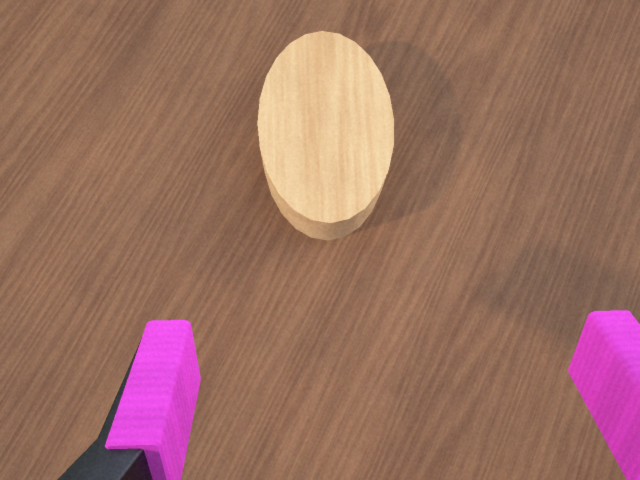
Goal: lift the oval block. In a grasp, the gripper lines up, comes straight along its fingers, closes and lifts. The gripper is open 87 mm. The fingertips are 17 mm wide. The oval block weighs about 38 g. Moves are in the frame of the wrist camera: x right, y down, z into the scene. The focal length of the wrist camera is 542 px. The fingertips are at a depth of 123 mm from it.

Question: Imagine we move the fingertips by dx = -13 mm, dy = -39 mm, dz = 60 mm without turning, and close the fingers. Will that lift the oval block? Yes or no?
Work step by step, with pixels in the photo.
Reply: Open fingertips: (198, 198) and (455, 194)
Their height above the table: 25 mm
Way in: clear.
The fingers overlap it by 4 mm from their tips.
They meet a corner or a slope.
That's too steep for friction to hold.
Answer: No

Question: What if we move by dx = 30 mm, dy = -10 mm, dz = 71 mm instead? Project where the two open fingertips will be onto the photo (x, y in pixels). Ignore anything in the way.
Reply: (326, 283) and (567, 278)

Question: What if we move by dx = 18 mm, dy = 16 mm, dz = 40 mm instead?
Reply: (287, 376) and (575, 369)

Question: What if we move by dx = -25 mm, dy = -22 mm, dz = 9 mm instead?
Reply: (102, 251) and (458, 244)
